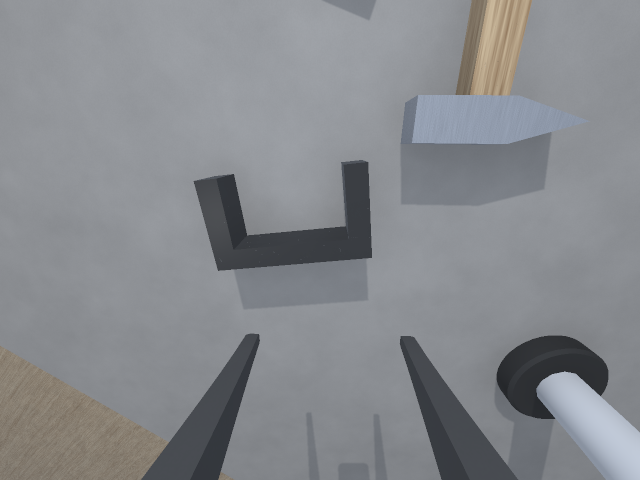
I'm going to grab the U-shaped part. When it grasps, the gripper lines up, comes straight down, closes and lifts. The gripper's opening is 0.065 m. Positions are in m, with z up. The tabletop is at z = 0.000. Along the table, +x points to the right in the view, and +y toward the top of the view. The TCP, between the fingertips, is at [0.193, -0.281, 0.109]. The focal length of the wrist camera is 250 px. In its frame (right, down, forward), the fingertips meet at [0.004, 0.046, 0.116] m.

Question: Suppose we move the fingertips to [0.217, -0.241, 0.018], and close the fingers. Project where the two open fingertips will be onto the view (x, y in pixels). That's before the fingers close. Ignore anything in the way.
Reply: [318, 209] and [405, 209]

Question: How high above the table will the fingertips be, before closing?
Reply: 0.018 m

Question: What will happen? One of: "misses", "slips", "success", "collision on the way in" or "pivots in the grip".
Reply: success

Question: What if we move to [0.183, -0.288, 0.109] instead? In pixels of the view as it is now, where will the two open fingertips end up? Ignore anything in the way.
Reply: [240, 348] and [377, 350]

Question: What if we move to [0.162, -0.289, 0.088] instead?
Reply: [216, 321] and [332, 322]

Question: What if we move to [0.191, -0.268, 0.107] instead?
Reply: [253, 310] and [397, 312]

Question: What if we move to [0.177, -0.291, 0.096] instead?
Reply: [237, 332] and [360, 334]
